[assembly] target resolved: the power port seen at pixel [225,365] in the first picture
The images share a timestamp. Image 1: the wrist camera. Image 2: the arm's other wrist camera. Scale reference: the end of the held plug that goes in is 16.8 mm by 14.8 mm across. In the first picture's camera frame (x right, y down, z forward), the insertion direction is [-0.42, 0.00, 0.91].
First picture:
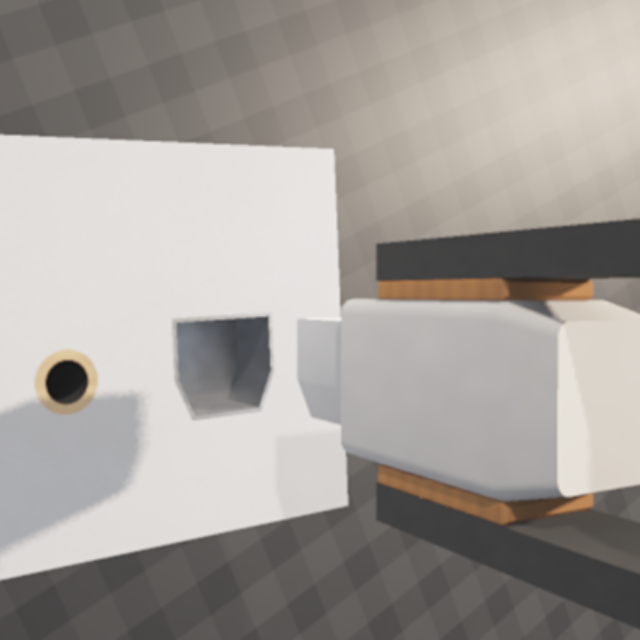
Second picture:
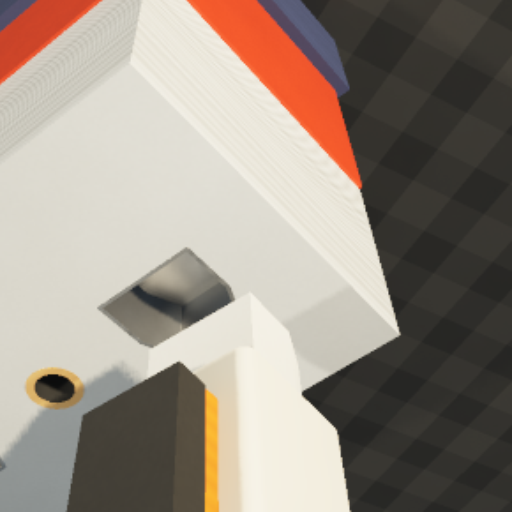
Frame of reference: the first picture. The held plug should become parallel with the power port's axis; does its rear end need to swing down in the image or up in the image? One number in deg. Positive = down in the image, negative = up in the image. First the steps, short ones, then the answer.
Tip at (341, 366)
30 mm back along its center line: (508, 389)
If it were straight, that would be at (508, 389)
The difference has a component of 0.4 px down in the image
At about 8.73 px/mm, that's 0.4 / 8.73 = 0.0 mm
Its rear end leans asin(0.0 / 30) = 0° that way
Answer: 0
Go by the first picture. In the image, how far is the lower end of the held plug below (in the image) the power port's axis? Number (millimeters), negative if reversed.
-2.8
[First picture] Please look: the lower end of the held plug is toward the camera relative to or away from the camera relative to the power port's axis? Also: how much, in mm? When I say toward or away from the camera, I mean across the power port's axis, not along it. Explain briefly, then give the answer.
The first picture: tip at (341, 366), power port at (225, 365)
The second picture: tip at (231, 352), power port at (176, 309)
Let g be the gap along the axis, d the offset away from the first picture's camera, and s the offset downward in the first picture
s ≈ -2.8 mm
In the first picture it looks 17.3 mm out along the axis: 0.5 g + 0.87 d + 0.02 s = 17.3
In the second picture it looks 5.4 mm out along the axis: 0.68 g - 0.37 d + 0.63 s = 5.4
Solving: g = 16.3 mm, d = 10.6 mm
Answer: away, 10.6 mm
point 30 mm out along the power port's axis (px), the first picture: (340, 386)
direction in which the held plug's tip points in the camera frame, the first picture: [-0.42, 0.00, 0.91]
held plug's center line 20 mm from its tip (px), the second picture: (236, 483)
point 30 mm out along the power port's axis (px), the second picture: (168, 477)
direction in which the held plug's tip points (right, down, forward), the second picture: [-0.01, -0.48, 0.88]
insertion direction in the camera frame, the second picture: [-0.01, -0.47, 0.88]
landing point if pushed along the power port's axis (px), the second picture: (229, 272)
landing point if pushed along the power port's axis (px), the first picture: (281, 357)
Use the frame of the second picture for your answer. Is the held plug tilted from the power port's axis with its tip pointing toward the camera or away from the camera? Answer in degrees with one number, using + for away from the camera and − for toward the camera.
0
